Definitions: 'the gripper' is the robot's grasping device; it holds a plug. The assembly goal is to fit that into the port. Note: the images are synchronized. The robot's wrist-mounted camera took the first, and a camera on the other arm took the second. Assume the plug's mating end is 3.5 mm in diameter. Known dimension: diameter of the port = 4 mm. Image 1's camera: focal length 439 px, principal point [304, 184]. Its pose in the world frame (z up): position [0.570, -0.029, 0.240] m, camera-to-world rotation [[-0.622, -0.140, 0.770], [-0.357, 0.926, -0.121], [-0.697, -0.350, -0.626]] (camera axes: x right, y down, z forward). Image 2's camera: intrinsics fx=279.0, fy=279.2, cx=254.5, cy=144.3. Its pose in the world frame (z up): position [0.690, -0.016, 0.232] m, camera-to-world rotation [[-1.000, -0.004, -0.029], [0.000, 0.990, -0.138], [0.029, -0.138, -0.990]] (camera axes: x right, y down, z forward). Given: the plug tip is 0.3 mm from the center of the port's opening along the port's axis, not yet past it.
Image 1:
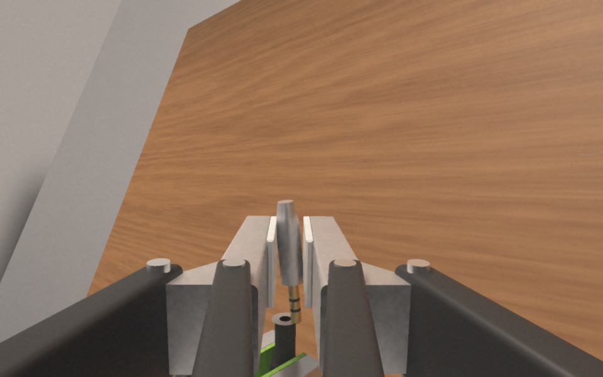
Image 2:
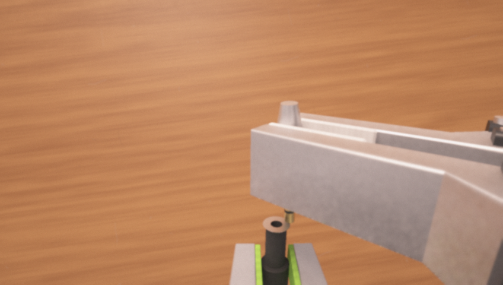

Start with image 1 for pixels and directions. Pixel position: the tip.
[296, 322]

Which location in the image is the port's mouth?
[285, 318]

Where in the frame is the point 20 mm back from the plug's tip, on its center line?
[291, 263]

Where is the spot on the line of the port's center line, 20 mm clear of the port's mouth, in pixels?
[285, 261]

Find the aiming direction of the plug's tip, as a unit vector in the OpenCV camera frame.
[0.08, 0.98, 0.16]

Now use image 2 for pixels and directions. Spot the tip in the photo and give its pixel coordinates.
[289, 221]

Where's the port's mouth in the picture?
[276, 224]

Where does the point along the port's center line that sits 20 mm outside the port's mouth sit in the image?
[278, 167]

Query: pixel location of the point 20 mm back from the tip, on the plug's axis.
[289, 167]

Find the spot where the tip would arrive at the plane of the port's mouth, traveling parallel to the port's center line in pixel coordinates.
[289, 221]

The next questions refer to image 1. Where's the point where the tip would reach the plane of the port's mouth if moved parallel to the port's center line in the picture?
[296, 322]

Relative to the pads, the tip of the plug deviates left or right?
Right

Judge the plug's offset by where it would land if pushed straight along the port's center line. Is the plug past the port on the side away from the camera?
No

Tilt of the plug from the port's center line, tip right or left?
Right

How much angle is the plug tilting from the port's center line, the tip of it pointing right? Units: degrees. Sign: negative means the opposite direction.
5

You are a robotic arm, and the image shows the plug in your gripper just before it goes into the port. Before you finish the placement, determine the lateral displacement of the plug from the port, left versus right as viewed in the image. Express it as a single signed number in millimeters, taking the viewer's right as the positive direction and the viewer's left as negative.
+4 mm

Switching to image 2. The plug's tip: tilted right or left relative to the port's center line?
Right

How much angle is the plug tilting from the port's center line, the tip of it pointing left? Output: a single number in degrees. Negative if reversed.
-3
